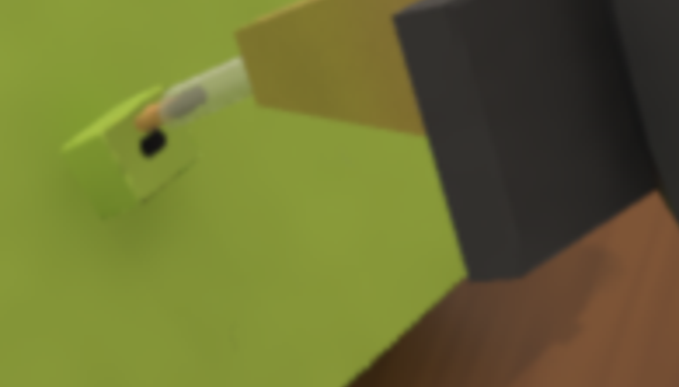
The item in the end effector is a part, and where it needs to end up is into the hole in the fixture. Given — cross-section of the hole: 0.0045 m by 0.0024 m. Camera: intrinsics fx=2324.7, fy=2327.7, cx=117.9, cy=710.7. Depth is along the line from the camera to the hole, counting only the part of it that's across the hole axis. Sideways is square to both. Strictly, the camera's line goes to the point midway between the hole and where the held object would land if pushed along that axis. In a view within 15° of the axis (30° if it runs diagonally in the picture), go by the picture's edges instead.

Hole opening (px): (153, 143)
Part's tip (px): (146, 120)
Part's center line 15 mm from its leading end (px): (230, 83)
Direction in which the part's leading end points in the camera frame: [-0.60, 0.07, 0.80]
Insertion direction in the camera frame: [-0.59, 0.07, 0.81]
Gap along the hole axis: 1.2 mm
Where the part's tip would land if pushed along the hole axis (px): (140, 122)
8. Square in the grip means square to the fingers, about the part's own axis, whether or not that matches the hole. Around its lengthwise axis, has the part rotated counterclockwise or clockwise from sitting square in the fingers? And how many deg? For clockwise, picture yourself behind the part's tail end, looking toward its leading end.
Hard to tell from this view: probably between 1° counterclockwise and 30° counterclockwise. A closer look or another angle would help.
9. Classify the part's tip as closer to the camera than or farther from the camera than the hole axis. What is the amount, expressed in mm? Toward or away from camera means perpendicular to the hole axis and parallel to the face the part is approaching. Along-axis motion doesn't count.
Closer, 0.6 mm
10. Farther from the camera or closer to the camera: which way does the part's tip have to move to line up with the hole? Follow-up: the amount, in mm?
Farther, 0.6 mm
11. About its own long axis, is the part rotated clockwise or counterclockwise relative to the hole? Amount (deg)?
Hard to tell from this view: somewhere between 21° clockwise and 9° counterclockwise. A closer look or another angle would help.
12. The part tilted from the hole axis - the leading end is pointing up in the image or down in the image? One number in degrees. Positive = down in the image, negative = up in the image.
-1
